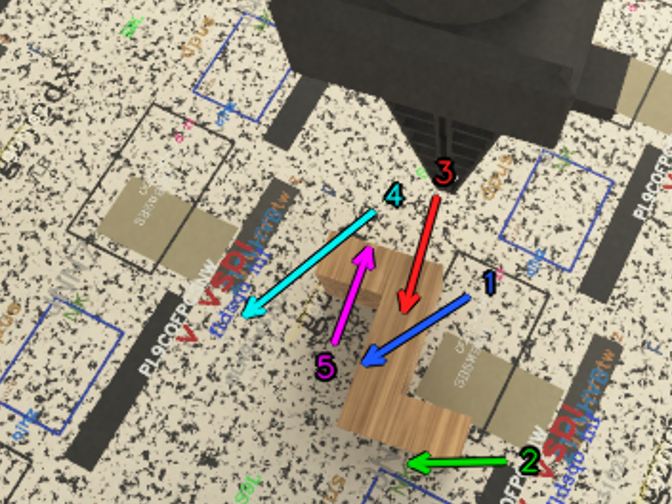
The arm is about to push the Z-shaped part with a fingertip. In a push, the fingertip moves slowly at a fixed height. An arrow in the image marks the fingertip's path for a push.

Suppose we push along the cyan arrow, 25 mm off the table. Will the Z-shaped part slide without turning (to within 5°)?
No.
